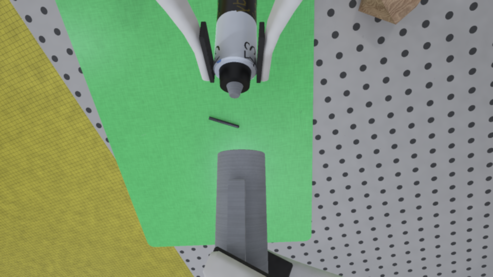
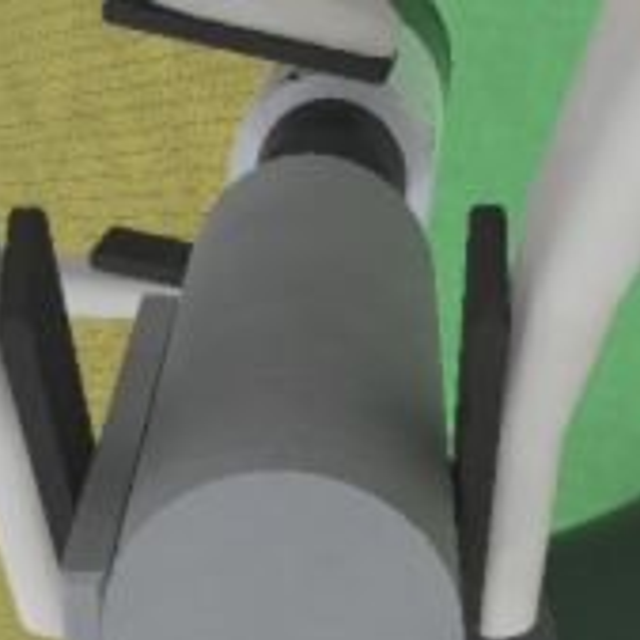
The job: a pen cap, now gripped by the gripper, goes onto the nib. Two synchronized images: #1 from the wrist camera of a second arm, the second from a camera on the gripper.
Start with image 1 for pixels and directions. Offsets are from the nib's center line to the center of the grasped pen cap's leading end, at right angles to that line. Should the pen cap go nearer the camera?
Yes
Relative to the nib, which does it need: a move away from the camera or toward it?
toward
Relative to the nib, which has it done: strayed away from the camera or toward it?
away
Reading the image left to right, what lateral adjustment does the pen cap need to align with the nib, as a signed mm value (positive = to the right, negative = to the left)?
-3.5 mm
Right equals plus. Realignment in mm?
-3.5 mm
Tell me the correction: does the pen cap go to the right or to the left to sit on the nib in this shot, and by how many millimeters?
To the left, 3.5 millimeters
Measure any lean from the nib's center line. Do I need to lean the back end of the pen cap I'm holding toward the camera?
Yes.
